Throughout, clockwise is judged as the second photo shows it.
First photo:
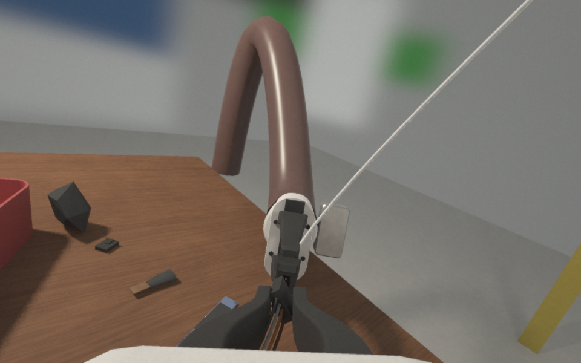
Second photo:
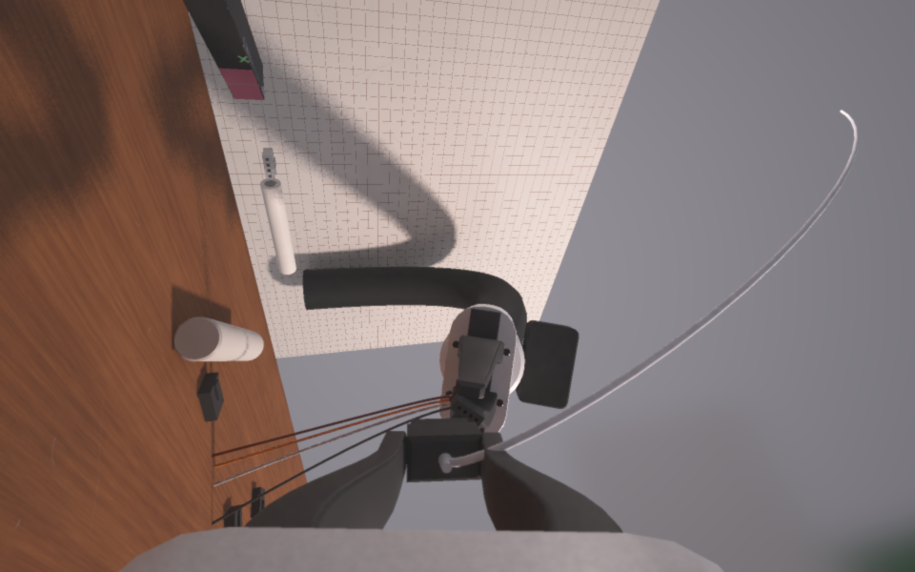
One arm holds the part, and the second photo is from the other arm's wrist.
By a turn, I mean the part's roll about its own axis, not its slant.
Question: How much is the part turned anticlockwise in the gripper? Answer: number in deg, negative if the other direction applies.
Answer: -27
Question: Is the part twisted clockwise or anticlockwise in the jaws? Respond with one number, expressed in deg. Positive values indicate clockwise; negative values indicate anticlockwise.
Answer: 27
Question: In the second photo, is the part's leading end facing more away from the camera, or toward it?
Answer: toward
